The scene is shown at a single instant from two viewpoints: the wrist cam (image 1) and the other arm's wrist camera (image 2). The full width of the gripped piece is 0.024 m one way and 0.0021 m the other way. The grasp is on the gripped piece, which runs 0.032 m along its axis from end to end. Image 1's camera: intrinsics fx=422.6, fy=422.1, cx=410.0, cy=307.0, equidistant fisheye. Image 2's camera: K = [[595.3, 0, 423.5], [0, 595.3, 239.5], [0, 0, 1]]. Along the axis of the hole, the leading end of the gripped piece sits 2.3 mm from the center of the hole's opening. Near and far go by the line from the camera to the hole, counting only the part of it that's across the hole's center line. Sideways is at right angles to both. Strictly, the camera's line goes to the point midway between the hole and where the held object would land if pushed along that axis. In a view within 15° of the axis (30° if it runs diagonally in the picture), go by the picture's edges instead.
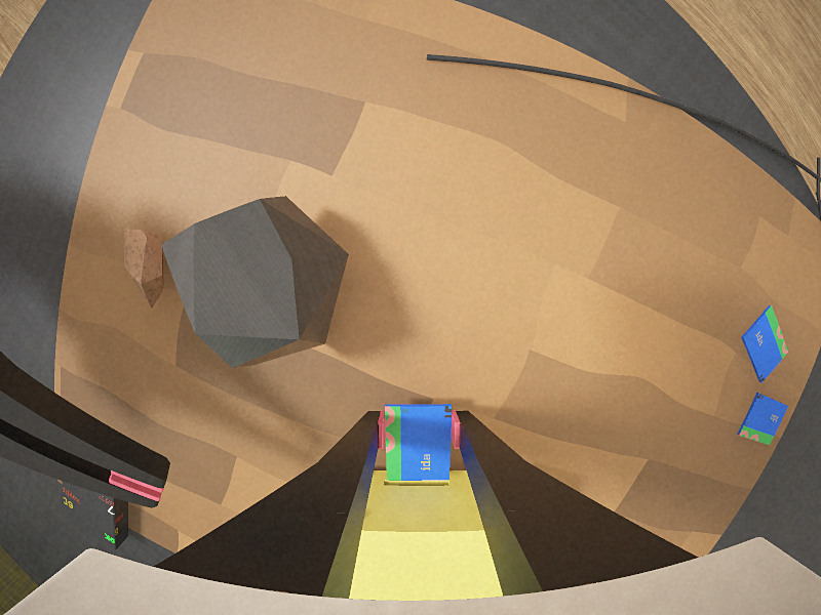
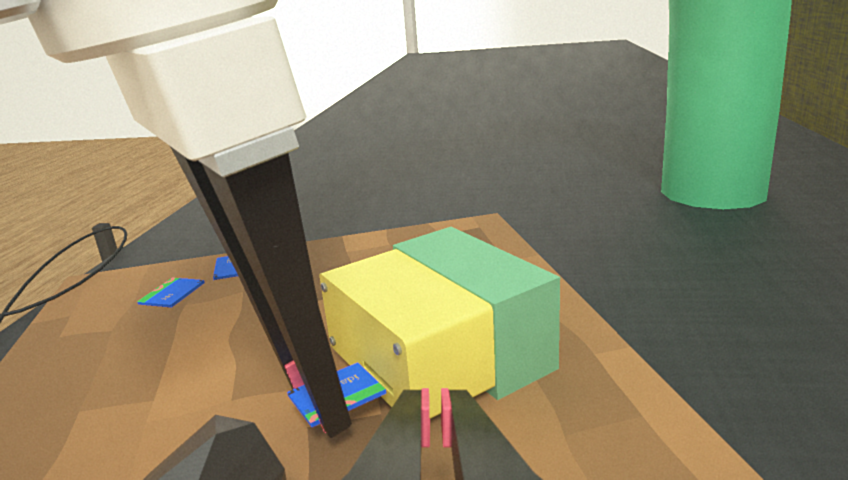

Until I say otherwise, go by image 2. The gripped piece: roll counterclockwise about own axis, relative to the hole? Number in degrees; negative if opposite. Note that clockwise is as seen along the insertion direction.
+1
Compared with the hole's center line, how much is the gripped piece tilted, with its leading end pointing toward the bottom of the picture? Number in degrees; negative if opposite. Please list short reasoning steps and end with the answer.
Leading end at (371, 377)
30 mm back along its center line: (303, 406)
If it were straight, that would be at (303, 406)
The difference has a component of 0.0 px toward the bottom of the picture
At about 2.64 px/mm, that's 0.0 / 2.64 = 0.0 mm
Its tail end leans asin(0.0 / 30) = 0° that way
Answer: 0
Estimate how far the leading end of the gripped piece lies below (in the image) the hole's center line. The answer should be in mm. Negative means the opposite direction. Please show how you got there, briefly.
Leading end at (371, 377), hole at (377, 377)
Gap along the axis ≈ 2.3 mm
Pushed straight in, it lands at (376, 375)
Its miss has a component of 2.2 px toward the top of the picture
Scale that way ≈ 2.47 px/mm
Offset = 2.2 / 2.47 = 0.9 mm
Answer: -0.9
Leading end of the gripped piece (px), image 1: (418, 479)
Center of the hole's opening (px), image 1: (416, 483)
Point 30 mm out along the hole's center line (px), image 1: (416, 415)
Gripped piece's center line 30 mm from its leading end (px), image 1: (418, 410)
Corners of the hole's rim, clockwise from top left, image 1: (384, 480), (448, 480), (448, 485), (384, 484)
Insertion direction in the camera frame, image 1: [0.00, 0.98, 0.18]
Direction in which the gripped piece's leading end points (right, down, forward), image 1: [0.00, 0.98, 0.18]
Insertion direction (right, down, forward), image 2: [0.83, -0.27, 0.48]
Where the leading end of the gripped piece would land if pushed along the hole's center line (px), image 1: (418, 484)
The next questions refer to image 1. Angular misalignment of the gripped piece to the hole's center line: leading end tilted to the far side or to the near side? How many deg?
0 degrees
